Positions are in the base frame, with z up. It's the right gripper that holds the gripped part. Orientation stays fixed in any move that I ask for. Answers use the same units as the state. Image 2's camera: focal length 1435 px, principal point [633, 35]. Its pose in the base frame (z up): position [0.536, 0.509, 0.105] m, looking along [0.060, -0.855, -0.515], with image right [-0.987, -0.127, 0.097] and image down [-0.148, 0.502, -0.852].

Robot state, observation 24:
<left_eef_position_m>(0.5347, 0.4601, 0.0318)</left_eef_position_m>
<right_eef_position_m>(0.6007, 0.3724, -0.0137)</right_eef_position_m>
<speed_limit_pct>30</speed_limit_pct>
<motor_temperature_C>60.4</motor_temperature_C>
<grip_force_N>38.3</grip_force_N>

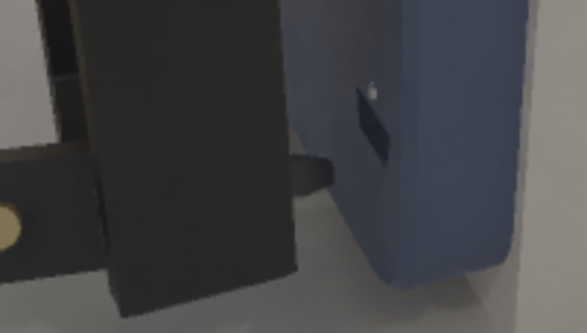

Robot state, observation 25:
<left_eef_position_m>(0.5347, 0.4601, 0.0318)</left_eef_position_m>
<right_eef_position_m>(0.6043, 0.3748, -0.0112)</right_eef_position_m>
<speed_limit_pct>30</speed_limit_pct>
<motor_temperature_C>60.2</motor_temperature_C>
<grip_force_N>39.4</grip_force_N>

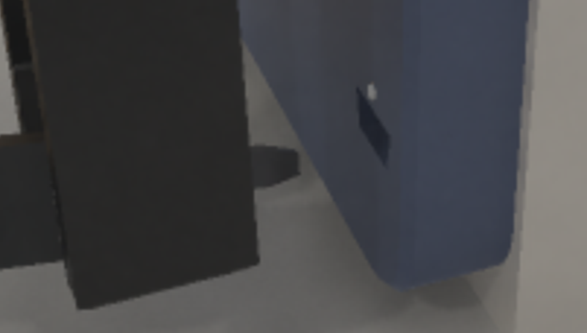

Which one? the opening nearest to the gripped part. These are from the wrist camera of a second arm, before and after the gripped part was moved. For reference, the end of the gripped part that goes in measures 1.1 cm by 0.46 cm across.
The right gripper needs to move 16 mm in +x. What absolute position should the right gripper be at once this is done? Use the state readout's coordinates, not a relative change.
(0.6203, 0.3748, -0.0112)
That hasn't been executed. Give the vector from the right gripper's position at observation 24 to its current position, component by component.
(0.0036, 0.0024, 0.0025)
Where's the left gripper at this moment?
(0.5347, 0.4601, 0.0318)
